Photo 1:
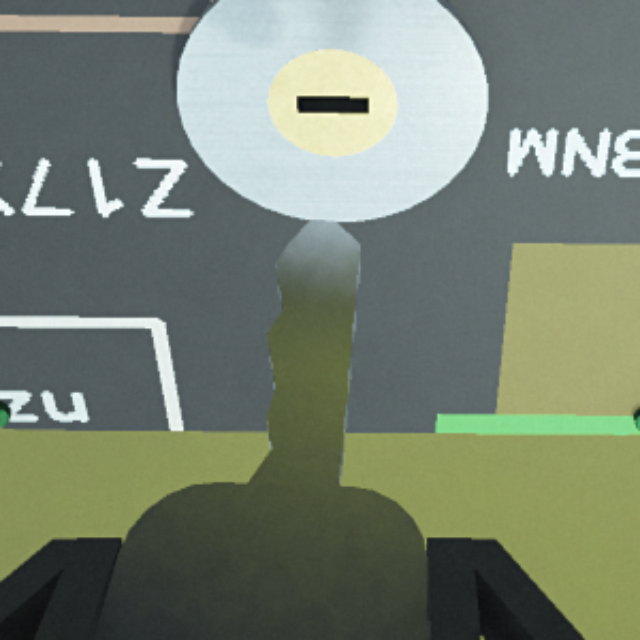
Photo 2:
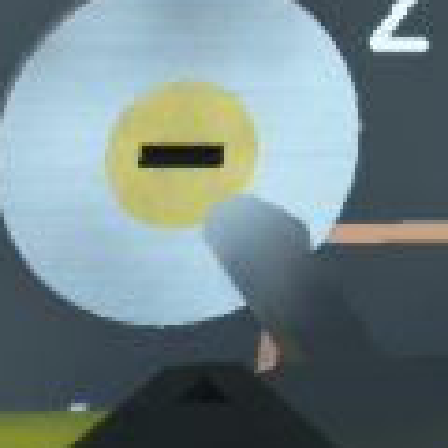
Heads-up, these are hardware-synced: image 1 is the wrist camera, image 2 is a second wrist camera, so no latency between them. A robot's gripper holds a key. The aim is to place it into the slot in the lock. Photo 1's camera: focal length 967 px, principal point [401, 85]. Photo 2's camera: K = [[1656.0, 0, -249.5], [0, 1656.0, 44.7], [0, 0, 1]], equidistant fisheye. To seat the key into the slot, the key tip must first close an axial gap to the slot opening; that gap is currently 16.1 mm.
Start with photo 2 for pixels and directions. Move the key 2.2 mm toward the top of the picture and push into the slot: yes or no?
No. That move goes the wrong way. Move the key 2.2 mm toward the bottom of the picture. Then slide it straight in.
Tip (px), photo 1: [323, 228]
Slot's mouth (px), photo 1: [332, 104]
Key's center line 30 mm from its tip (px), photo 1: [277, 551]
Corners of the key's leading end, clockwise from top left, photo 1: [310, 219], [334, 220], [335, 236], [311, 235]
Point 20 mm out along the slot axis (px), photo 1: [318, 240]
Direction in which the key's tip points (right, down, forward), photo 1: [0.03, -0.54, 0.84]
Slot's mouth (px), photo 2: [181, 155]
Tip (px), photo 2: [237, 206]
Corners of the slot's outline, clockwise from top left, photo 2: [140, 143], [225, 143], [222, 167], [138, 167]
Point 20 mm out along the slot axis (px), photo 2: [248, 255]
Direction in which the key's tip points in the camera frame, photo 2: [-0.03, -0.30, 0.95]
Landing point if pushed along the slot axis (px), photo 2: [184, 130]
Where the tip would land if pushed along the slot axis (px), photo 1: [333, 122]
